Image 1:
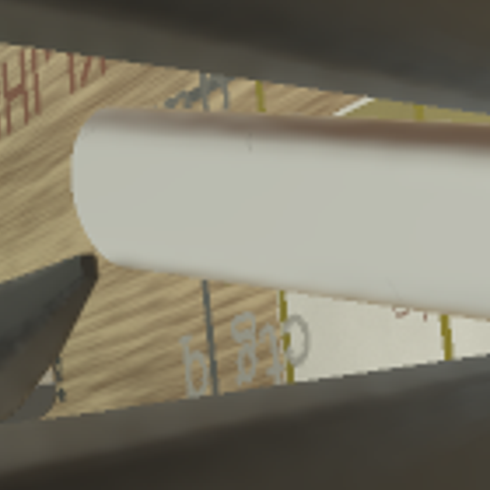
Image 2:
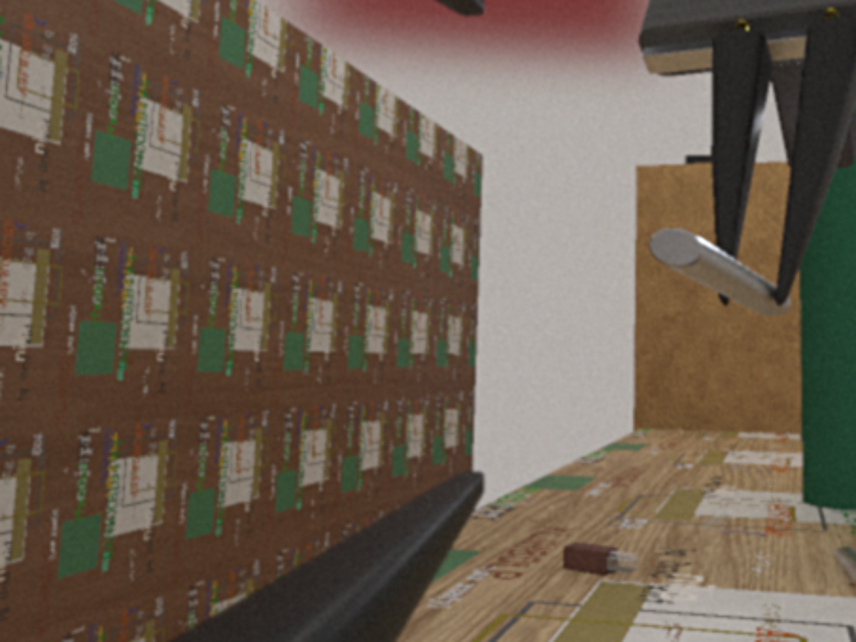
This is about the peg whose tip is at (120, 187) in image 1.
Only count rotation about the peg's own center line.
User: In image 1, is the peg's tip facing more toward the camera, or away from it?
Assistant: away
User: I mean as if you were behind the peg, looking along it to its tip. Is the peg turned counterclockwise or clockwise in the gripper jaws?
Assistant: counterclockwise
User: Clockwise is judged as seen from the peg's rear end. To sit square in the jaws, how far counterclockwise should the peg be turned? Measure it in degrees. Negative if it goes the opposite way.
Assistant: -15
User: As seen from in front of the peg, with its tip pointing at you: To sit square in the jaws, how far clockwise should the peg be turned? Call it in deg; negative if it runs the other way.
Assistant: -15
